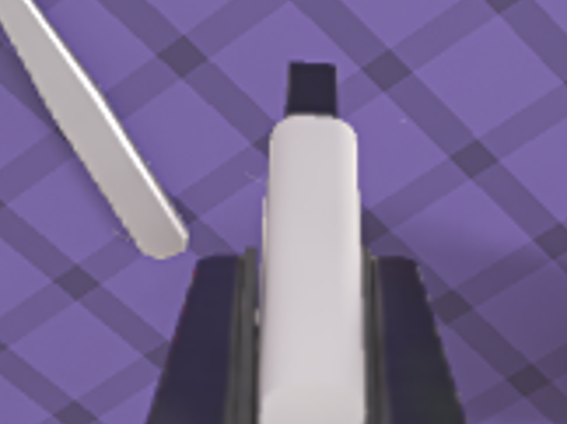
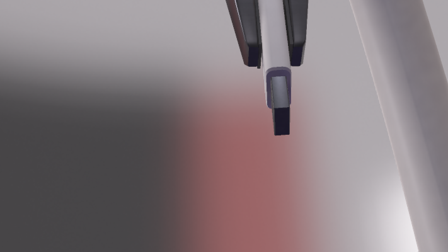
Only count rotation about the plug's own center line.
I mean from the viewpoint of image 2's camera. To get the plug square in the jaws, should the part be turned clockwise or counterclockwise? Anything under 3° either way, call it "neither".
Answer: clockwise
